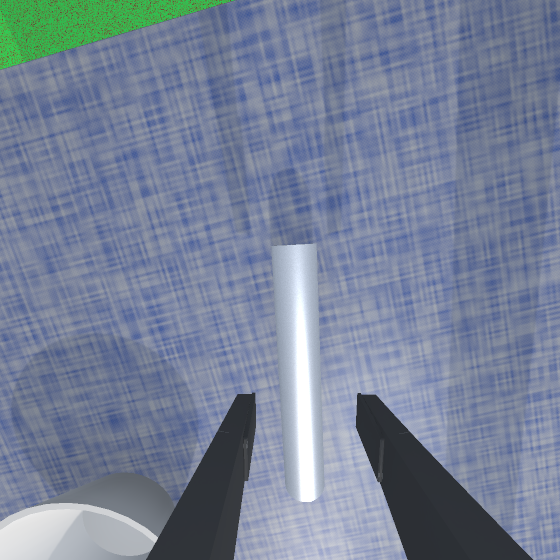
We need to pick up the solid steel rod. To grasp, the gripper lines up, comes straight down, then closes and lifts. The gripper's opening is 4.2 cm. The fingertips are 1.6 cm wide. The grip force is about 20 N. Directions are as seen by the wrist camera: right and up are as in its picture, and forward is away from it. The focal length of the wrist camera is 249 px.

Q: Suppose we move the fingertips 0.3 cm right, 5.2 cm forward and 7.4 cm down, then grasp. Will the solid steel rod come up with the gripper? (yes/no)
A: no

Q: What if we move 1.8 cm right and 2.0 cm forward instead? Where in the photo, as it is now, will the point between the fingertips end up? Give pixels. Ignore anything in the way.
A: (338, 388)

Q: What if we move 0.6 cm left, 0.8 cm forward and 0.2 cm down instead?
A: (291, 404)
